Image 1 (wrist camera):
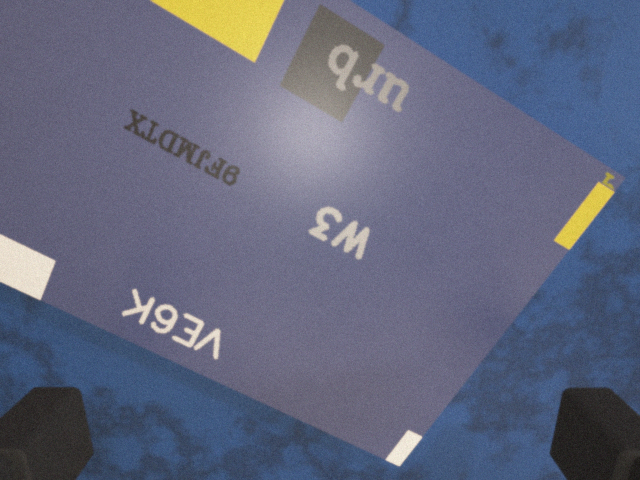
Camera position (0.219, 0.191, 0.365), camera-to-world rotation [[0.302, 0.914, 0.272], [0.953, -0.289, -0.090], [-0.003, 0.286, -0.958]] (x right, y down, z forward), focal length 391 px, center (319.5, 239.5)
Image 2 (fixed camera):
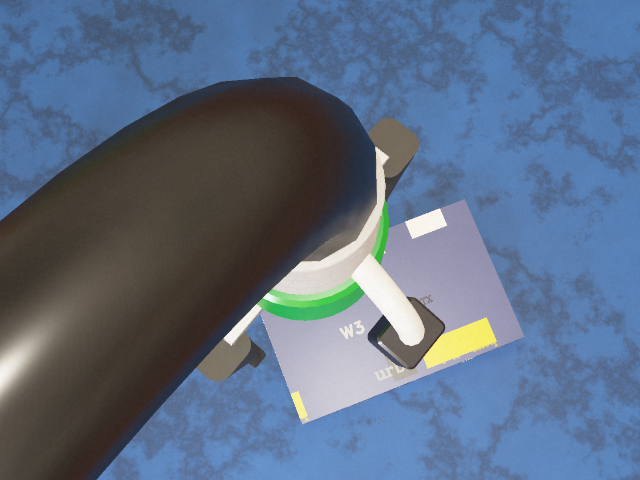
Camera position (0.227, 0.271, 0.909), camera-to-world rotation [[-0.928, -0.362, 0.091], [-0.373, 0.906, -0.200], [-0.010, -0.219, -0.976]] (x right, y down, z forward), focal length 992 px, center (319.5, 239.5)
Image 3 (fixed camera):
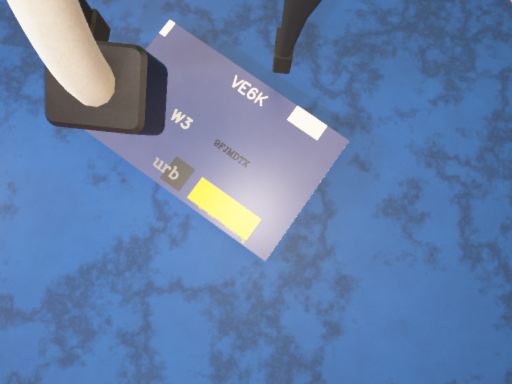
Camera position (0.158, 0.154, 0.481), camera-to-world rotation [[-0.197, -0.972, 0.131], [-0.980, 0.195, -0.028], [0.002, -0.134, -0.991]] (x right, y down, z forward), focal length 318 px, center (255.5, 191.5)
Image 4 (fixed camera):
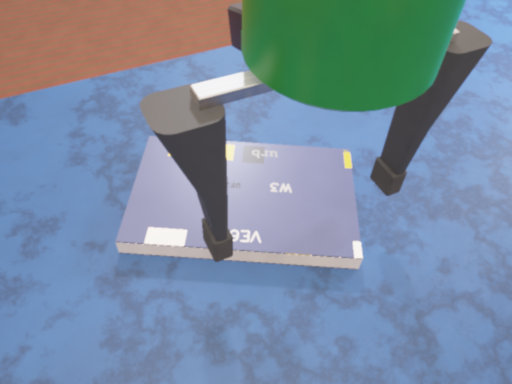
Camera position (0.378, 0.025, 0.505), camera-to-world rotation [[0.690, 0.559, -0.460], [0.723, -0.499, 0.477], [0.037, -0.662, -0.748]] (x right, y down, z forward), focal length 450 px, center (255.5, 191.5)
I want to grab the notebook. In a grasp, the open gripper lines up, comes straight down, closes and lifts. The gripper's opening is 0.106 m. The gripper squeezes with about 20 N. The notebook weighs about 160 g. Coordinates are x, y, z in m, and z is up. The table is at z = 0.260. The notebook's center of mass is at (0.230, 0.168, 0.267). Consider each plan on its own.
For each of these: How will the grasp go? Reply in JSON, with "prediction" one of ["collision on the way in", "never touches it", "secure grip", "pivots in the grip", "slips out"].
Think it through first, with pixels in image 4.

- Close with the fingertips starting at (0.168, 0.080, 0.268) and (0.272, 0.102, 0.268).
Open fingertips: (85, 210) and (211, 292)
Their height above the table: 0.008 m
Way in: clear.
The fingers overlap it by 0.006 m from their tips.
They meet a corner or a slope.
That's too steep for friction to hold.
Answer: {"prediction": "slips out"}

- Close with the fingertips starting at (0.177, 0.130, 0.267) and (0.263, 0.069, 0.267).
Open fingertips: (154, 181) and (154, 319)
Their height above the table: 0.007 m
Way in: a finger hits the notebook at (166, 173).
Answer: {"prediction": "collision on the way in"}

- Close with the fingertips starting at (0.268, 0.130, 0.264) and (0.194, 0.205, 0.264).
Open fingertips: (241, 264) and (248, 148)
Their height above the table: 0.004 m
Way in: clear.
The fingers overlap it by 0.009 m from their tips.
Width at the pads: 0.098 m
Once gripped, the pads press on it head-on.
Weight: about 160 g
Center of mass: (244, 196), 0.002 m horizontally from the middle of where it's gripped
The pads can hold that.
Answer: {"prediction": "secure grip"}

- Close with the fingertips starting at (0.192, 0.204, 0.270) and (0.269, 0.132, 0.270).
Open fingertips: (245, 142) and (244, 259)
Their height above the table: 0.010 m
Way in: clear.
The fingers overlap it by 0.003 m from their tips.
Width at the pads: 0.098 m
Once gripped, the pads press on it head-on.
Weight: about 160 g
Center of mass: (244, 196), 0.003 m horizontally from the middle of where it's gripped
The pads can hold that.
Answer: {"prediction": "secure grip"}

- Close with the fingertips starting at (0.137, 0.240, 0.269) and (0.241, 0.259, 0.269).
Open fingertips: (232, 92) and (340, 143)
Their height above the table: 0.009 m
Way in: a finger hits the notebook at (346, 152).
Answer: {"prediction": "collision on the way in"}
